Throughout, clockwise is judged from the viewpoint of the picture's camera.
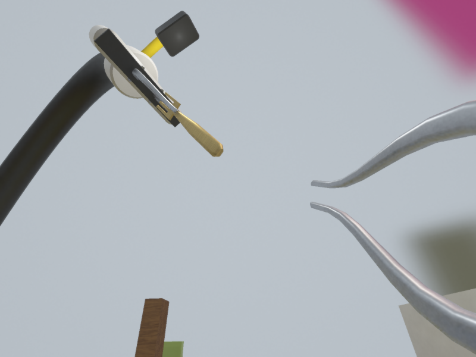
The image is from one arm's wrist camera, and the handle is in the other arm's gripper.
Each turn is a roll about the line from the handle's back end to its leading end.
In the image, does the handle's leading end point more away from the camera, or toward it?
Toward

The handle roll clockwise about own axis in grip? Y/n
No

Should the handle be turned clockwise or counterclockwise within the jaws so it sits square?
Clockwise
